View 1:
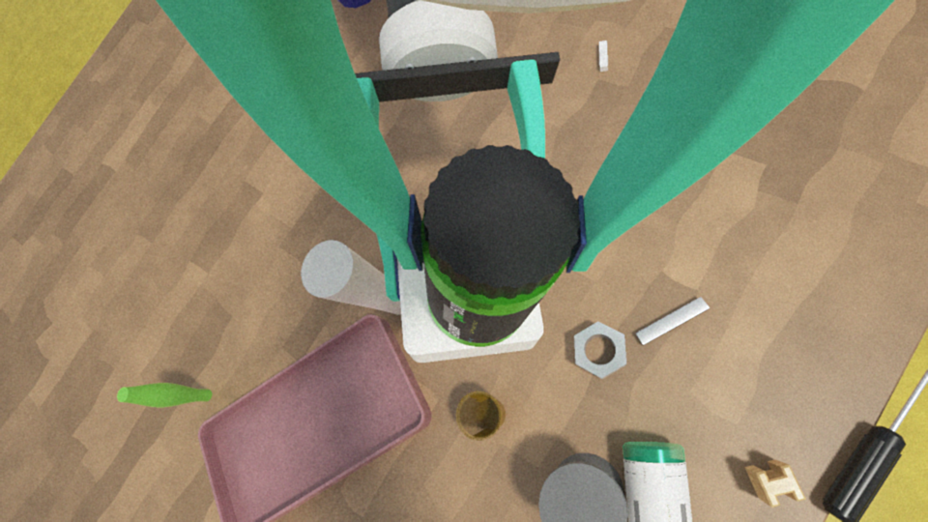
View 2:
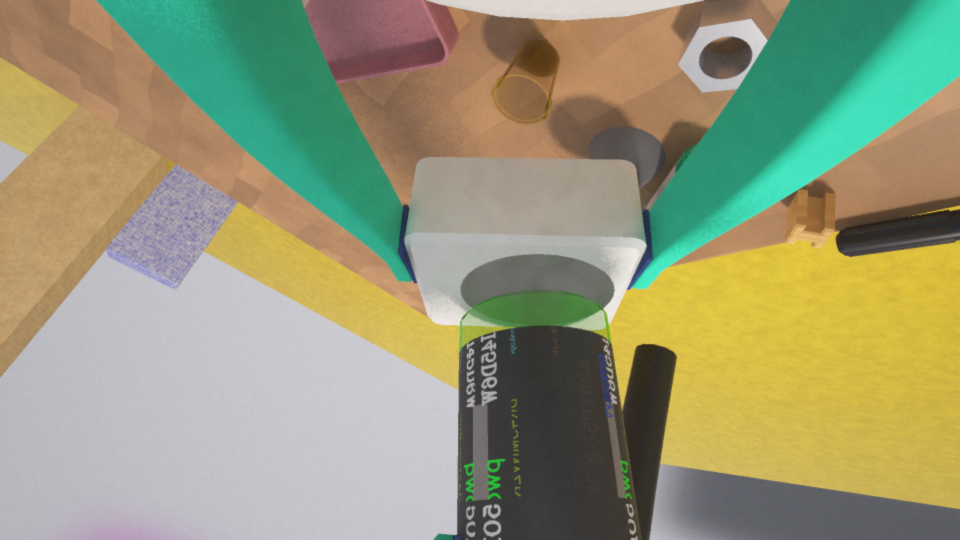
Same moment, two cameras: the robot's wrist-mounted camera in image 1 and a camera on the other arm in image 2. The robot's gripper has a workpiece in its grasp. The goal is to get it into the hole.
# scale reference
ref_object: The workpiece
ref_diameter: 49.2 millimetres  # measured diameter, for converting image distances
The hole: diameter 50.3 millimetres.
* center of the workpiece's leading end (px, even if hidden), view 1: (478, 296)
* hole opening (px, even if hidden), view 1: (478, 286)
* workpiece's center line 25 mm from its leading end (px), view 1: (482, 281)
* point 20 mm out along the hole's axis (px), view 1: (478, 274)
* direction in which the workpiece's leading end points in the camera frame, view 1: [-0.05, 0.33, 0.94]
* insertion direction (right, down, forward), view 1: [0.01, 0.34, 0.94]
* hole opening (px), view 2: (536, 294)
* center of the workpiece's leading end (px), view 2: (532, 320)
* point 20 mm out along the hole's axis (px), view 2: (536, 351)
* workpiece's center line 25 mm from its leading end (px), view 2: (537, 394)
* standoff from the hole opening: 0.006 m
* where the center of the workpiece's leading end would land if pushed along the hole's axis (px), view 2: (532, 303)
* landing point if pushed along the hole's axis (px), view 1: (478, 300)
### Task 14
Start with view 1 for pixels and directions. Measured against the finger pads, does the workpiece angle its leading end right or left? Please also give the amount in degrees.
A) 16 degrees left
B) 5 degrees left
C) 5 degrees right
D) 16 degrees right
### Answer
B
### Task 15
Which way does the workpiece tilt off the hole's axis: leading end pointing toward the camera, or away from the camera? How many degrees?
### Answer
0 degrees
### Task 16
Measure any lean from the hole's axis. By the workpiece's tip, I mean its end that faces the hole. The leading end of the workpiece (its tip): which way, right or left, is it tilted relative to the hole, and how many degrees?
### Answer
Left, 4°
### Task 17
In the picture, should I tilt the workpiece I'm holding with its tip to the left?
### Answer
No
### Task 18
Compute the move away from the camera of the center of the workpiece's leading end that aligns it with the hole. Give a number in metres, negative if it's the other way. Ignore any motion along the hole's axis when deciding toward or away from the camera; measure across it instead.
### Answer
0.007
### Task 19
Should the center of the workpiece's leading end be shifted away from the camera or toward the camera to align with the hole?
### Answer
away
